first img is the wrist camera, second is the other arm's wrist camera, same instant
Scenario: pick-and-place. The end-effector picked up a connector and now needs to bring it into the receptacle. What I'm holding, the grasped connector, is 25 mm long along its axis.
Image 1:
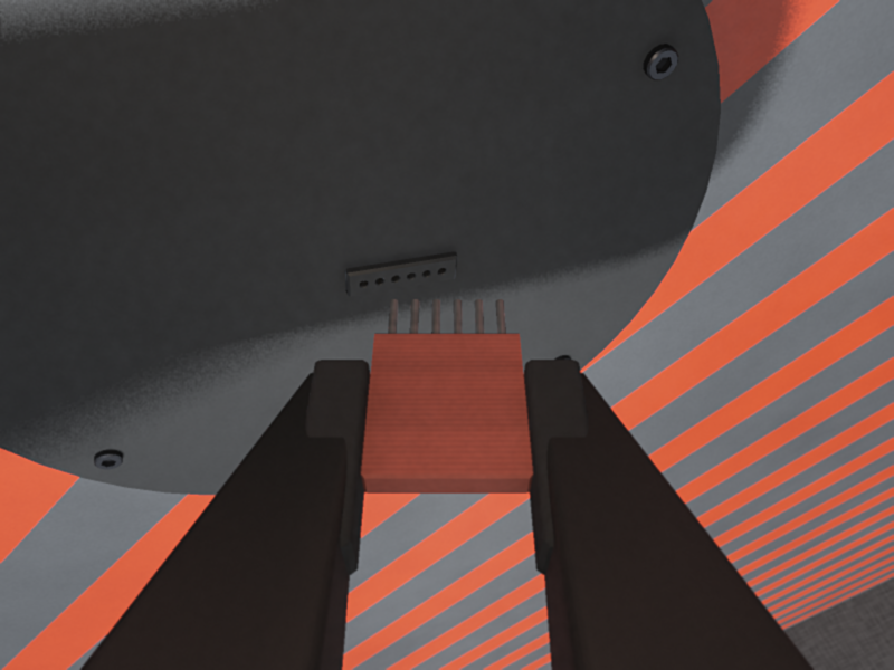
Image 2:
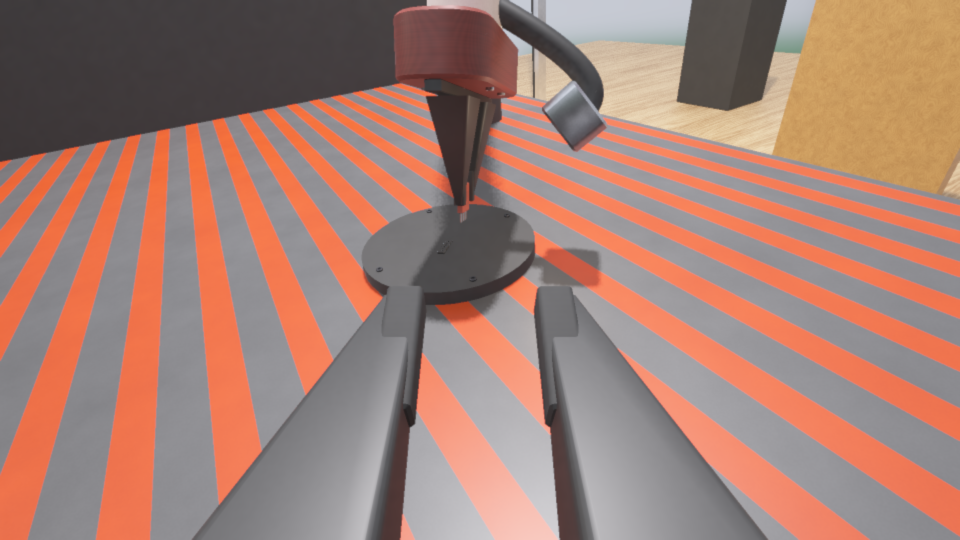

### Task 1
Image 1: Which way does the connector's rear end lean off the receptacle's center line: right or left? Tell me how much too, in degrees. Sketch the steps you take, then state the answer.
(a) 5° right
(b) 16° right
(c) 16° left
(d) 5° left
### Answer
Tip at [447, 301]
20 mm back along its center line: [447, 444]
If it were straight, that would be at [505, 440]
The difference has a component of 55.4 px left
At about 9.85 px/mm, that's 55.4 / 9.85 = 5.6 mm
Its rear end leans asin(5.6 / 20) = 16° that way, so its tip points right
Answer: c

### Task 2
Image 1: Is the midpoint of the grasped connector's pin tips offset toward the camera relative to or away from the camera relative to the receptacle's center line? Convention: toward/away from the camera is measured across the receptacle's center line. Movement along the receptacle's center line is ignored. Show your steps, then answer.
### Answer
Image 1: tip at [447, 301], receptacle at [403, 277]
Image 2: tip at [463, 220], receptacle at [445, 245]
Let g be the gap along the axis, d the offset away from image 1's camera, and s the offset to the right in image 1
s ≈ 4.3 mm
In image 1 it looks 4.5 mm out along the axis: 0.73 g + 0.68 d - 0.02 s = 4.5
In image 2 it looks 14.7 mm across the axis (right is positive): -0.99 d - 0.13 s = 14.7
Solving: g = 20.6 mm, d = -15.4 mm
Answer: Toward

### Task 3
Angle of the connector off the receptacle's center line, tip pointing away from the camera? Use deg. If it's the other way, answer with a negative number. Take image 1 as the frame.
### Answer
6

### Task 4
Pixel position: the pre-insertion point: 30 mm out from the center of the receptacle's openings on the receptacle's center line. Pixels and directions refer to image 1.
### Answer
[463, 436]

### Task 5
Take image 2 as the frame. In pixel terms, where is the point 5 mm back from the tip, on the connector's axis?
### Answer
[463, 213]

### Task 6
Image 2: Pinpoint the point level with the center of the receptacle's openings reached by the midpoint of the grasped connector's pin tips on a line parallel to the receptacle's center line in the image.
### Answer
[466, 247]

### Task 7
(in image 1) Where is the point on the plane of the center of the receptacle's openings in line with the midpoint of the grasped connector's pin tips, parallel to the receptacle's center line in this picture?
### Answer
[402, 196]
